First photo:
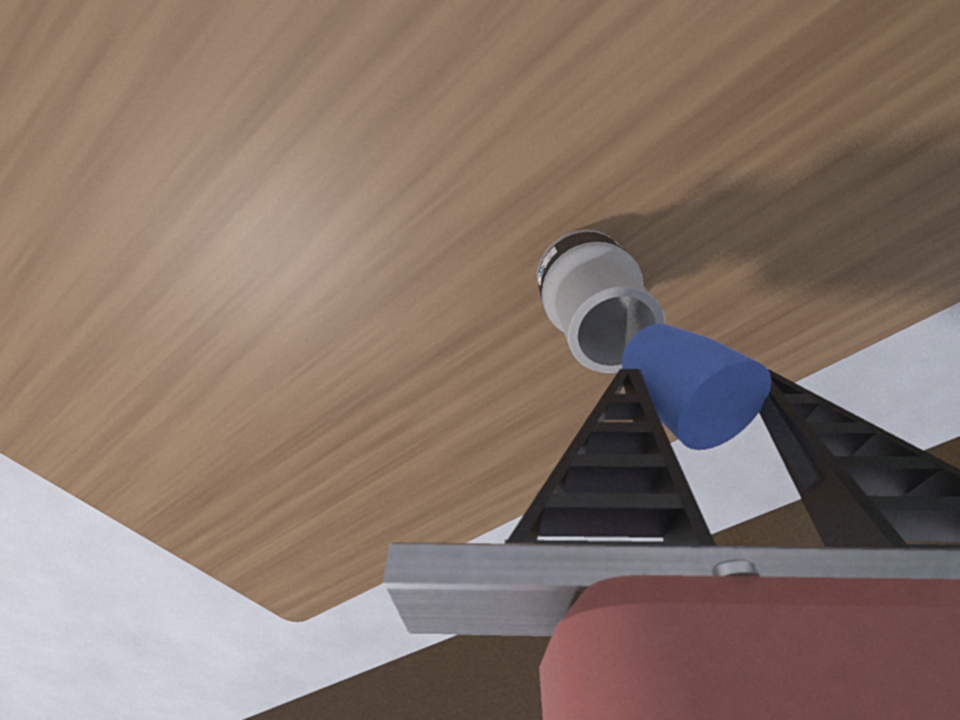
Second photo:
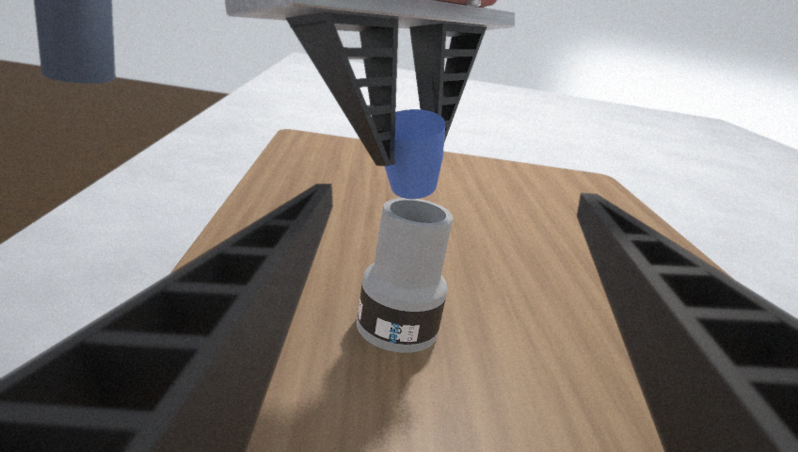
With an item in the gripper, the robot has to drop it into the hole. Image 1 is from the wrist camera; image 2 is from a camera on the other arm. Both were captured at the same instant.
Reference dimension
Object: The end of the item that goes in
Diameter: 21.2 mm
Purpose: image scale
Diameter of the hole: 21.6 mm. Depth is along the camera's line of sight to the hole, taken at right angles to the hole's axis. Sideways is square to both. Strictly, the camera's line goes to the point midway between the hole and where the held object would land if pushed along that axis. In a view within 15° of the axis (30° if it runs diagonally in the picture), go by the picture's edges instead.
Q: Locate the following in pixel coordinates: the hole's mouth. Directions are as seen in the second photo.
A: x=418, y=211
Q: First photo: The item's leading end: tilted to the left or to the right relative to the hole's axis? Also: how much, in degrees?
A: Left, 14°
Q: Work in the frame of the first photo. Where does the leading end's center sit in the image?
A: x=649, y=352
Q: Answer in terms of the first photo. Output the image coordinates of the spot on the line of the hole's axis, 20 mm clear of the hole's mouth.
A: x=638, y=369
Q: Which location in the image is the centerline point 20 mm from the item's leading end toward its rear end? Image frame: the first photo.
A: x=708, y=395
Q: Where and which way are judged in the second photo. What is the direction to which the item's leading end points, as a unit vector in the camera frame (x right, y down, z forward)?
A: [0.05, 0.79, 0.61]
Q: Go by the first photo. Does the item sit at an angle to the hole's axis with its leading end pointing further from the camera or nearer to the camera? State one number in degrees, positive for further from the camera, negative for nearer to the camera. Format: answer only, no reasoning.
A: -12
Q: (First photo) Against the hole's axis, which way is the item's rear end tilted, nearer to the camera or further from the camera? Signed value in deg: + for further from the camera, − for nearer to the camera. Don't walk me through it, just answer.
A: 12
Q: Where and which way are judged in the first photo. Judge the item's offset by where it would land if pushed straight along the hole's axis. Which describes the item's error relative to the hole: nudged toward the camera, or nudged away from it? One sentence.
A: It's nudged away from the camera.
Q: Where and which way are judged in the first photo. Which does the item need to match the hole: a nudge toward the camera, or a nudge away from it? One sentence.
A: It needs a nudge toward the camera.
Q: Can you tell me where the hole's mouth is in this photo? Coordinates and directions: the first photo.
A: x=616, y=332
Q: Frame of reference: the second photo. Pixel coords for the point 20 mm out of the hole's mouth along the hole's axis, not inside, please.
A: x=427, y=160
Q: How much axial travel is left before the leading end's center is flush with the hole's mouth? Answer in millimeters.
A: 11.1 mm
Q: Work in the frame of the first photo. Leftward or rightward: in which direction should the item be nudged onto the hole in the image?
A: Leftward
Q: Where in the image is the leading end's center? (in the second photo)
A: x=413, y=185
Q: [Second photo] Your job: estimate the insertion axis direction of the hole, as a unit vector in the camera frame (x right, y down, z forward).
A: [-0.15, 0.91, 0.40]
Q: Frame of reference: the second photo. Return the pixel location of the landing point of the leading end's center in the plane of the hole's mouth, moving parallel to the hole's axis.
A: x=408, y=214
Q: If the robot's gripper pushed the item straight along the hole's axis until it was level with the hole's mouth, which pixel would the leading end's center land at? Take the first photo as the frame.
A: x=636, y=333
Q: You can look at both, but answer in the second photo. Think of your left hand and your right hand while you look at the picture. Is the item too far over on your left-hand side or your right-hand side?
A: It's too far over on the left-hand side.
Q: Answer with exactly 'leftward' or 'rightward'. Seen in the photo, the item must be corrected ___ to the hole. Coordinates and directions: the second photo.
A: rightward
